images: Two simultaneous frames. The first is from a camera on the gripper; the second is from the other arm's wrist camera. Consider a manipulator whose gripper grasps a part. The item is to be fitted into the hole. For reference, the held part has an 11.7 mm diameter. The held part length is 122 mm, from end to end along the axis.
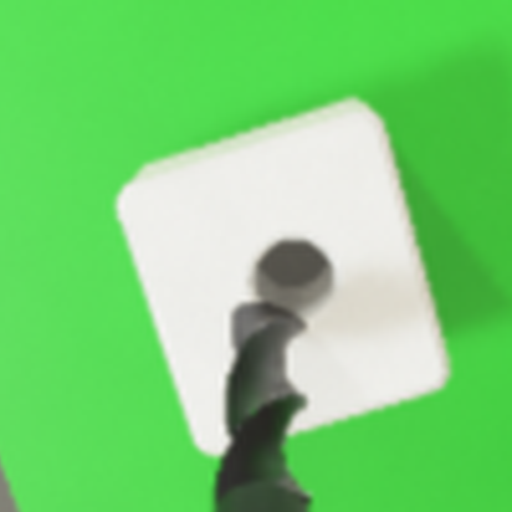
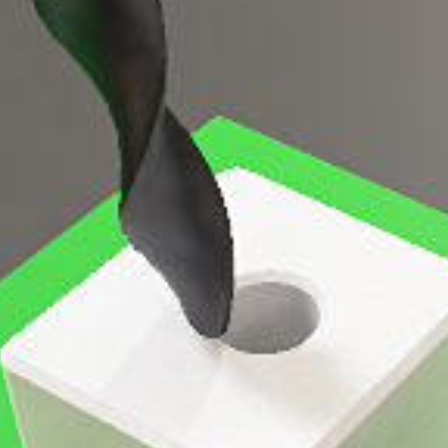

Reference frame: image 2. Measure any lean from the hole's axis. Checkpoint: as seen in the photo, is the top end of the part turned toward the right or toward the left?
left
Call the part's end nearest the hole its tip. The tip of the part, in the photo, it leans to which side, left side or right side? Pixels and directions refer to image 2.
right
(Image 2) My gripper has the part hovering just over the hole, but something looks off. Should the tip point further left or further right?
Further left.
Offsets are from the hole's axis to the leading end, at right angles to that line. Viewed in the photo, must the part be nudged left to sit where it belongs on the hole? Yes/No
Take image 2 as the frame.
No
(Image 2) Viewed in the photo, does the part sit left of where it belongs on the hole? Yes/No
Yes
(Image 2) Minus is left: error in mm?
-7 mm
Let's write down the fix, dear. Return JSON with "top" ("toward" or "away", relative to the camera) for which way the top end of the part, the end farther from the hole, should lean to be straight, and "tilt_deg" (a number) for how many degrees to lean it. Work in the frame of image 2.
{"top": "away", "tilt_deg": 3.9}
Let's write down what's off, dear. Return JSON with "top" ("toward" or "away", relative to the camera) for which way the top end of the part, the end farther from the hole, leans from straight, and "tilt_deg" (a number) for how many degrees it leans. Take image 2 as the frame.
{"top": "toward", "tilt_deg": 3.9}
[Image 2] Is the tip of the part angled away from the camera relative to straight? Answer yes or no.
yes
